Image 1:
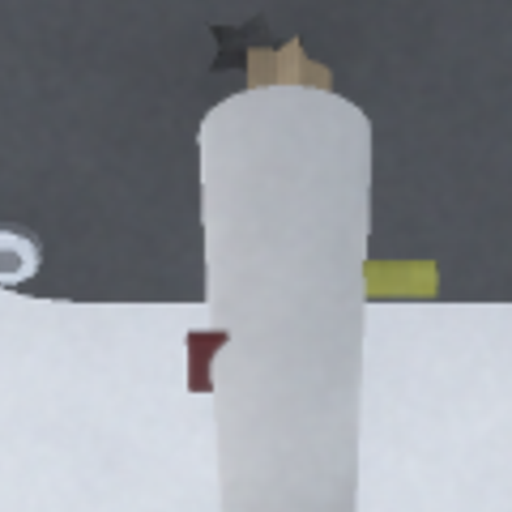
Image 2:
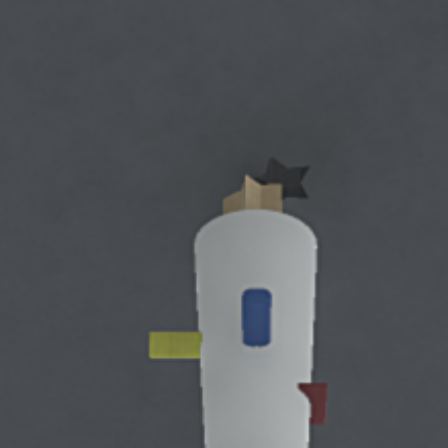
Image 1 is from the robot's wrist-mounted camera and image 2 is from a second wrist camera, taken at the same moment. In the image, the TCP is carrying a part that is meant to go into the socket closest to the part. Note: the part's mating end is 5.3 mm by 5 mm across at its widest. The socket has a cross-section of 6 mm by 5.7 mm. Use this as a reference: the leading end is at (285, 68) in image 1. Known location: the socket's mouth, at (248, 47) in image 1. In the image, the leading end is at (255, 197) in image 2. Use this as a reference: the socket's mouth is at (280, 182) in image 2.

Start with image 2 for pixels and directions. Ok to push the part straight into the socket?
No. Move the part 2.3 mm right. Then push it straight in.
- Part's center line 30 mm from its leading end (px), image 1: (287, 442)
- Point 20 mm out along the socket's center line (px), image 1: (245, 279)
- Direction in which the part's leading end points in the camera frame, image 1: [0.00, -0.76, 0.65]
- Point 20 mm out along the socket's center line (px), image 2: (284, 344)
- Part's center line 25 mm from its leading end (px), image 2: (256, 410)
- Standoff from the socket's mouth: 2.0 mm
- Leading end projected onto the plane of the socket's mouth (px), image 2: (255, 183)
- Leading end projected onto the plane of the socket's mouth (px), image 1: (285, 47)
